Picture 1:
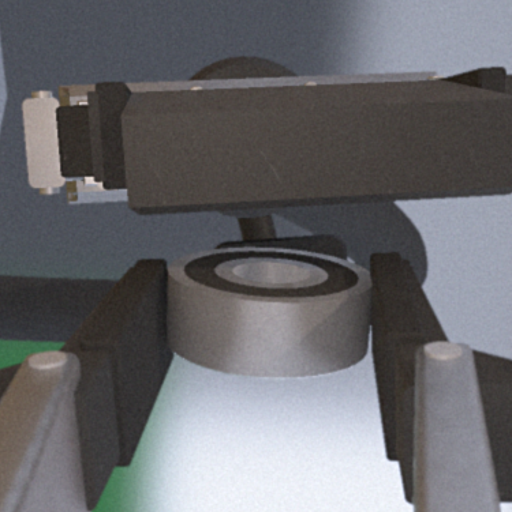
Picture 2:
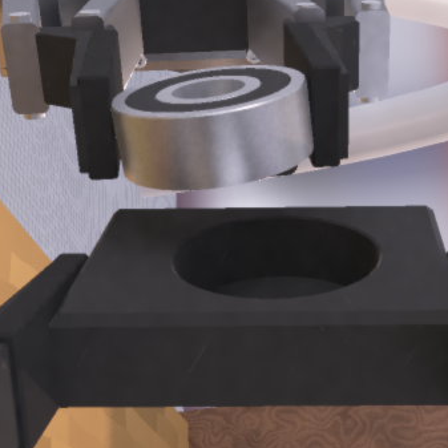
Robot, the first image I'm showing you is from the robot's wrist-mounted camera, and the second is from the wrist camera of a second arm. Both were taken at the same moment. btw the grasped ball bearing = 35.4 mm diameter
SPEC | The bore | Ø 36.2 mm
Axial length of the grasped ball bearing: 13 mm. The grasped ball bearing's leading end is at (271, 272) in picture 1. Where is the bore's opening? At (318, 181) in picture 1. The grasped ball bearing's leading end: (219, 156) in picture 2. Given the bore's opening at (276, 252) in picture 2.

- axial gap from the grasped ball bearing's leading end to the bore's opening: 0.0126 m
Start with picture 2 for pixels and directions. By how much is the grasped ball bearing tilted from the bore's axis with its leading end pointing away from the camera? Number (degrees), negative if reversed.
0
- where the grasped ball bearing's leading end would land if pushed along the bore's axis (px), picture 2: (222, 220)
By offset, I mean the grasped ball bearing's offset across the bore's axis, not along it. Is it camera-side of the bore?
No.
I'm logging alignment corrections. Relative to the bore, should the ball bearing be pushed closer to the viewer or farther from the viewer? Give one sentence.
It should be pushed closer to the viewer.
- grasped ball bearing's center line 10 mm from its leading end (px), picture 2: (210, 103)
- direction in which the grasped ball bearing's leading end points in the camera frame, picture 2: [0.11, 0.90, 0.43]
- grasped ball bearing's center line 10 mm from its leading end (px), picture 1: (268, 327)
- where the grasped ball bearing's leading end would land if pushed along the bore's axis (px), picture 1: (268, 200)
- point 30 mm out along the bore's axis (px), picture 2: (270, 81)
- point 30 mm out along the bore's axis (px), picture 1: (322, 333)
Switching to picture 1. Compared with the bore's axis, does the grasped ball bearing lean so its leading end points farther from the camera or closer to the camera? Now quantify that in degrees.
0°
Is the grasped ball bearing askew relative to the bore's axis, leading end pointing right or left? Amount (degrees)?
right, 5°
